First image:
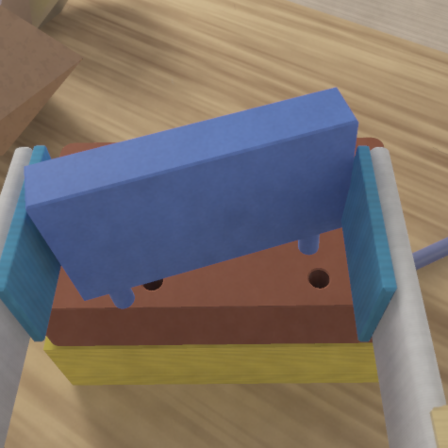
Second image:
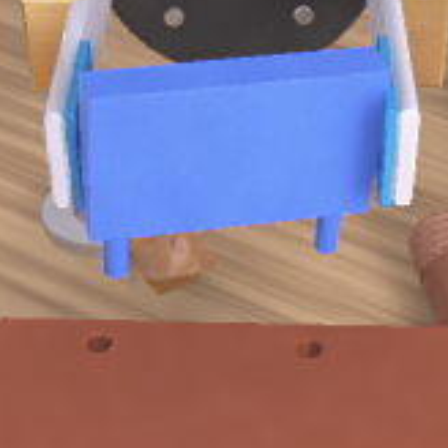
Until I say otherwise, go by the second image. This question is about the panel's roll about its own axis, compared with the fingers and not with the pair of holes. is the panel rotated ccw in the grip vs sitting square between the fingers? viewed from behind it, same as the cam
yes

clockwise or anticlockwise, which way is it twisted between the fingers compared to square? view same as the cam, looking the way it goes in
anticlockwise

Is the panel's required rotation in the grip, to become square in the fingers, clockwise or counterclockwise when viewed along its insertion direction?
Clockwise

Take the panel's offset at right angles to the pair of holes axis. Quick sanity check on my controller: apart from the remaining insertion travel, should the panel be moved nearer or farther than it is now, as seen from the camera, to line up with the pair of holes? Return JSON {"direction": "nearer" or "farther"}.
{"direction": "nearer"}

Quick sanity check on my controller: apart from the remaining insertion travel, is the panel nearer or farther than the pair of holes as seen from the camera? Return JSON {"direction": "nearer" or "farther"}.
{"direction": "farther"}

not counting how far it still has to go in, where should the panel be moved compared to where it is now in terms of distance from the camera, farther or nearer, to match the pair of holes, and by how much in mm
nearer, 8 mm

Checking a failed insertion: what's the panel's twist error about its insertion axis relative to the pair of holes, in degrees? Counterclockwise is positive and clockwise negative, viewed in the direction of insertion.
16°

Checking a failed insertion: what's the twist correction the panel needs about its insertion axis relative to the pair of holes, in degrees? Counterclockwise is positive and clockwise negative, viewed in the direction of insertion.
-16°

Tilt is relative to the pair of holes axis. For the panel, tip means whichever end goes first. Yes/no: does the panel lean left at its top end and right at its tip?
no

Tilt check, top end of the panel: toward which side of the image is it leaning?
Right

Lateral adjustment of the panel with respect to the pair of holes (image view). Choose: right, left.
Left
